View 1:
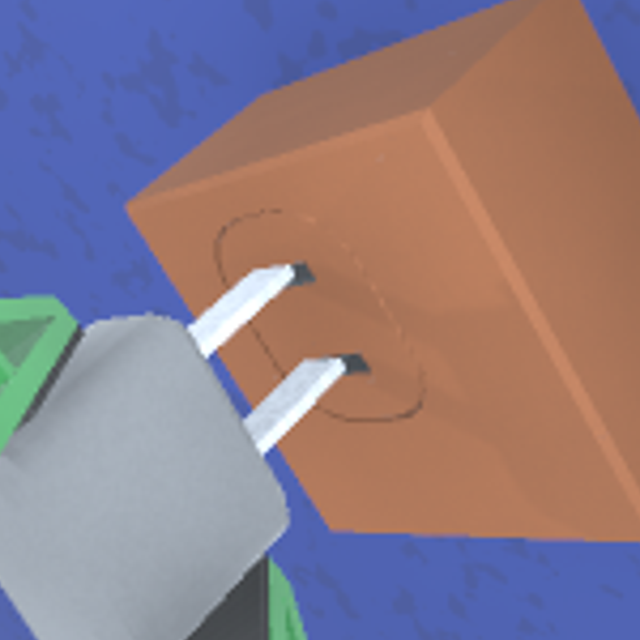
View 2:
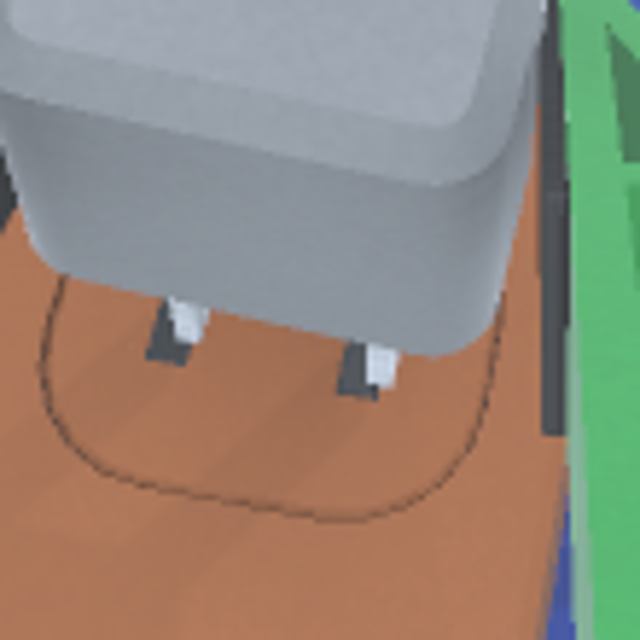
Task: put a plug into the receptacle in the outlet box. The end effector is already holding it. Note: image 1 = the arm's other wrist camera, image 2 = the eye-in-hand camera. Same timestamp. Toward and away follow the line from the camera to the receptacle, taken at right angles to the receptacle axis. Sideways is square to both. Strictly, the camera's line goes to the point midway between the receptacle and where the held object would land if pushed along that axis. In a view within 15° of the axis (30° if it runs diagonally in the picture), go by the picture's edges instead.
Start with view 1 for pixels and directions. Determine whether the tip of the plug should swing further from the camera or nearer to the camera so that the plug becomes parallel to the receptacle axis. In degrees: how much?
Nearer, 1°
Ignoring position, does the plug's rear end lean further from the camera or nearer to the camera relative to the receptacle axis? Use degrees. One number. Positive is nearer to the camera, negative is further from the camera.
1
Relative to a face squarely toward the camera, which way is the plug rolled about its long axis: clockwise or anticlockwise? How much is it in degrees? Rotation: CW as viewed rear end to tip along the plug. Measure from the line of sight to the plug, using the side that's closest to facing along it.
Clockwise, 24°
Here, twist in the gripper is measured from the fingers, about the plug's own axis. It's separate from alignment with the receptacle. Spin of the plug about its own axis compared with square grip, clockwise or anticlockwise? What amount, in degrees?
Clockwise, 12°
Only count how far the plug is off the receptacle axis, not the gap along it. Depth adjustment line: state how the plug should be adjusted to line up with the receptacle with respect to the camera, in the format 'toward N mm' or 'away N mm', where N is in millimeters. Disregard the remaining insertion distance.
away 1 mm
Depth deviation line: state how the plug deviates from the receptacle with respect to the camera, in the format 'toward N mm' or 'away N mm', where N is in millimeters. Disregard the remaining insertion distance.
toward 1 mm
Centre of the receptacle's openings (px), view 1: [316, 321]
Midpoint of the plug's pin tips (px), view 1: [301, 318]
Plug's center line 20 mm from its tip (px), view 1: [189, 424]
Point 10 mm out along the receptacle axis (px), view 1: [265, 373]
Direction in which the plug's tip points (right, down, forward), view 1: [0.61, -0.53, 0.59]
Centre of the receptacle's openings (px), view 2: [274, 324]
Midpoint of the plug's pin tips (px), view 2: [296, 320]
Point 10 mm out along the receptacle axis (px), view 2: [263, 261]
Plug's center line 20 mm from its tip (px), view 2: [283, 185]
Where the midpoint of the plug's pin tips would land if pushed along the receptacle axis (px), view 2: [298, 330]
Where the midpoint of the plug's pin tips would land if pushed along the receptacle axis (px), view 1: [310, 309]
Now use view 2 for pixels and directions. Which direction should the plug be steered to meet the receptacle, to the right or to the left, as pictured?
It should be steered to the left.
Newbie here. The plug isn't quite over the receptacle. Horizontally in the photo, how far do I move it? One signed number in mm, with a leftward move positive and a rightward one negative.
+2 mm
